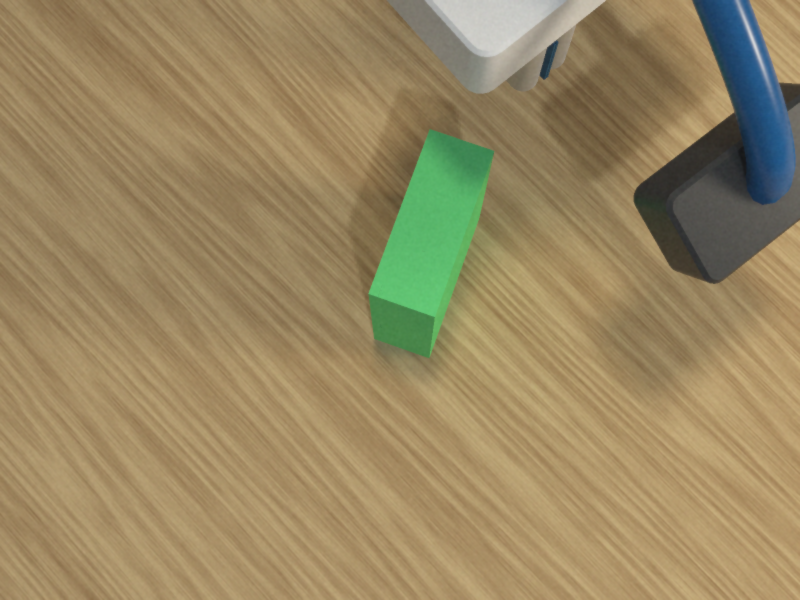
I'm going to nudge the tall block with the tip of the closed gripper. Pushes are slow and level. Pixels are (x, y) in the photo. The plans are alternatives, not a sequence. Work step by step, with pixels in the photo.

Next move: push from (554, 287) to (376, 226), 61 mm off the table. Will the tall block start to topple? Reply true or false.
Center of mass: (429, 252)
The push is 61 mm up, and the edge of the base is 12 mm past the center of mass.
Tipping takes table friction over about 0.2, and most tables have more.
Answer: true

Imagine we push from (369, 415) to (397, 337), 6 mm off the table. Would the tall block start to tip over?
Center of mass: (429, 252)
The push is 6 mm up, and the edge of the base is 32 mm past the center of mass.
Tipping takes table friction over about 5.3, and most tables have less.
Answer: No.

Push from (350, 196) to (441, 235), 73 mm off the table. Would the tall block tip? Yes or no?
Center of mass: (429, 252)
The push is 73 mm up, and the edge of the base is 12 mm past the center of mass.
Tipping takes table friction over about 0.2, and most tables have more.
Answer: Yes

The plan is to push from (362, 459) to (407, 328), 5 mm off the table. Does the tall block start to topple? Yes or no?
Center of mass: (429, 252)
The push is 5 mm up, and the edge of the base is 32 mm past the center of mass.
Tipping takes table friction over about 6.4, and most tables have less.
Answer: No
